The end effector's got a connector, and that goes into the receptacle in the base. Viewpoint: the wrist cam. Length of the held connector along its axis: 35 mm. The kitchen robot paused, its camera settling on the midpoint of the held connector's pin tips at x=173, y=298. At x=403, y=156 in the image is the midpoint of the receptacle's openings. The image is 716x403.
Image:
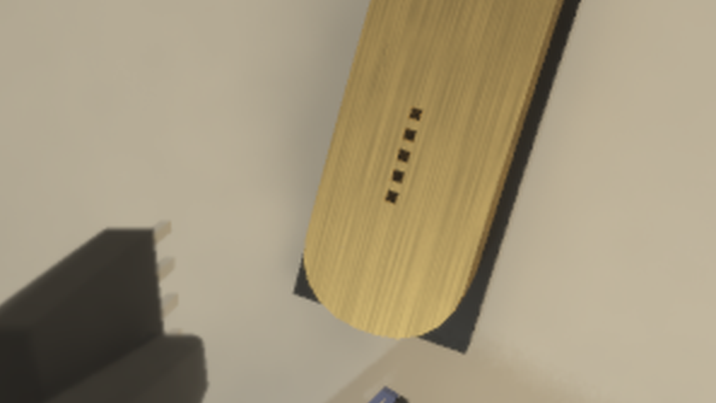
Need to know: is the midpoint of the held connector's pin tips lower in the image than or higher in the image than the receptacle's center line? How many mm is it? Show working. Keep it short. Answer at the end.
Leading end at x=173, y=298, receptacle at x=403, y=156
Gap along the axis ≈ 79.2 mm
Pushed straight in, it lands at x=383, y=152
Its miss has a component of 3.8 px toward the top of the picture
Scale that way ≈ 6.23 px/mm
Offset = 3.8 / 6.23 = 0.6 mm
Final answer: Higher, 0.6 mm
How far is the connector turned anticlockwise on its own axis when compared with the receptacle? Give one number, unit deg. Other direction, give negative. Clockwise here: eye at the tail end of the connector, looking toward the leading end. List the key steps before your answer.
Across its leading end, its midline runs from x=165, y=220 to x=181, y=373
Matched to the receptacle, that would run from x=189, y=223 to x=158, y=369
So it's rolled about 18° anticlockwise
Final answer: 18
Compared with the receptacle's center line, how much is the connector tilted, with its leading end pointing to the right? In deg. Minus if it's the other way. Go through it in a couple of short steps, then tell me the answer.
Leading end at x=173, y=298
10 mm back along its center line: x=138, y=334
If it were straight, that would be at x=126, y=332
The difference has a component of 11.7 px to the right
At about 10.13 px/mm, that's 11.7 / 10.13 = 1.2 mm
Its tail end leans asin(1.2 / 10) = 7° that way, so its leading end points to the left
Final answer: -7
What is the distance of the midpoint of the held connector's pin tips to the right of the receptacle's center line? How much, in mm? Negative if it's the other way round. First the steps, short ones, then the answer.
Leading end at x=173, y=298, receptacle at x=403, y=156
Gap along the axis ≈ 79.2 mm
Pushed straight in, it lands at x=383, y=152
Its miss has a component of 19.9 px to the left
Scale that way ≈ 6.13 px/mm
Offset = 19.9 / 6.13 = 3.2 mm
Final answer: -3.2
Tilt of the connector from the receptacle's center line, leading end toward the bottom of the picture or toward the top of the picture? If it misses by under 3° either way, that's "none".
none
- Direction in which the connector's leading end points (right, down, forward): [0.00, -0.33, 0.94]
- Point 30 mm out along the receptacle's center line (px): x=349, y=195
